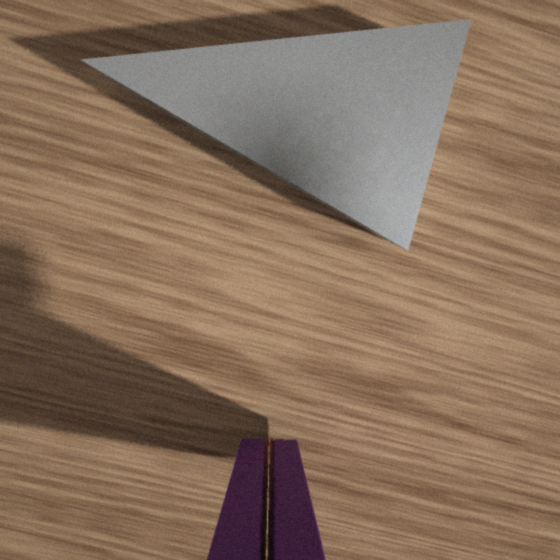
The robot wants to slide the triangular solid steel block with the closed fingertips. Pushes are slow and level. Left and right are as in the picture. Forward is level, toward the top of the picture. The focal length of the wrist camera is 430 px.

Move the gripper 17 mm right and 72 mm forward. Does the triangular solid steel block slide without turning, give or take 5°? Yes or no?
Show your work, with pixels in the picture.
The push goes from (268, 457) to (361, 101).
In the picture, it goes mostly up.
The center of mass is at (317, 122).
The push's line passes right of the center of mass.
Pushing up, right of the center of mass, turns it counterclockwise.
Answer: No
